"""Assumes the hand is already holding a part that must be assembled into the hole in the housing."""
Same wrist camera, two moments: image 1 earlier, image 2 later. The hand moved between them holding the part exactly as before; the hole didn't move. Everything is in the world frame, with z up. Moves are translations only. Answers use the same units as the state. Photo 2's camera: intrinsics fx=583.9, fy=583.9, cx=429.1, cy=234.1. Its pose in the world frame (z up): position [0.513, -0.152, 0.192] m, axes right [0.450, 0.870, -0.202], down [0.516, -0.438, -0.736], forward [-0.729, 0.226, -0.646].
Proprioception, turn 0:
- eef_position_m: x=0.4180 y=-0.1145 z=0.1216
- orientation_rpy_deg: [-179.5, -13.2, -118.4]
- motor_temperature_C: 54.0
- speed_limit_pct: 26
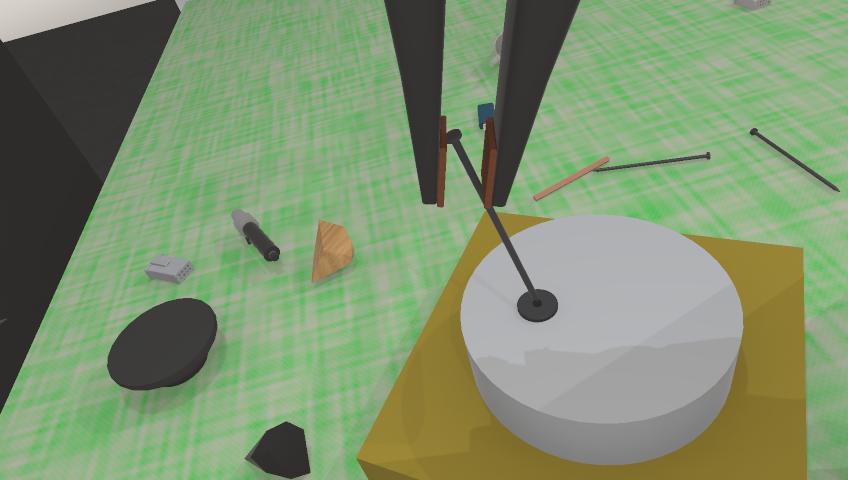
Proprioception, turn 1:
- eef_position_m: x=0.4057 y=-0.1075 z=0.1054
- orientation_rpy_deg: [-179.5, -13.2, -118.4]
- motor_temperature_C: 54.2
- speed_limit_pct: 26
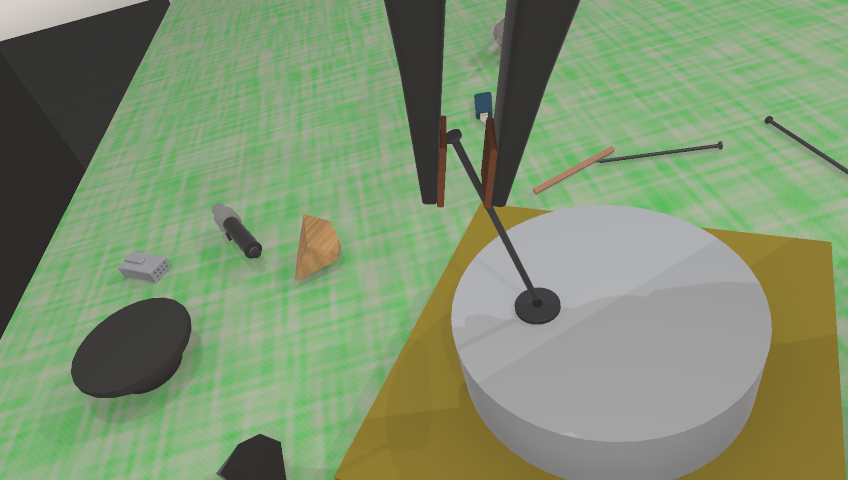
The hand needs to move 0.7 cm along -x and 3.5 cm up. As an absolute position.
x=0.3987 y=-0.1075 z=0.1404
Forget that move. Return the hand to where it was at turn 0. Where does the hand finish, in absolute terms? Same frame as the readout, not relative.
x=0.4180 y=-0.1145 z=0.1216
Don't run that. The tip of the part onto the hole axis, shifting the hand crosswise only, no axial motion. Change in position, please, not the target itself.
x=-0.0001 y=0.0000 z=0.0000
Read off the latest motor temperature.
54.2 C
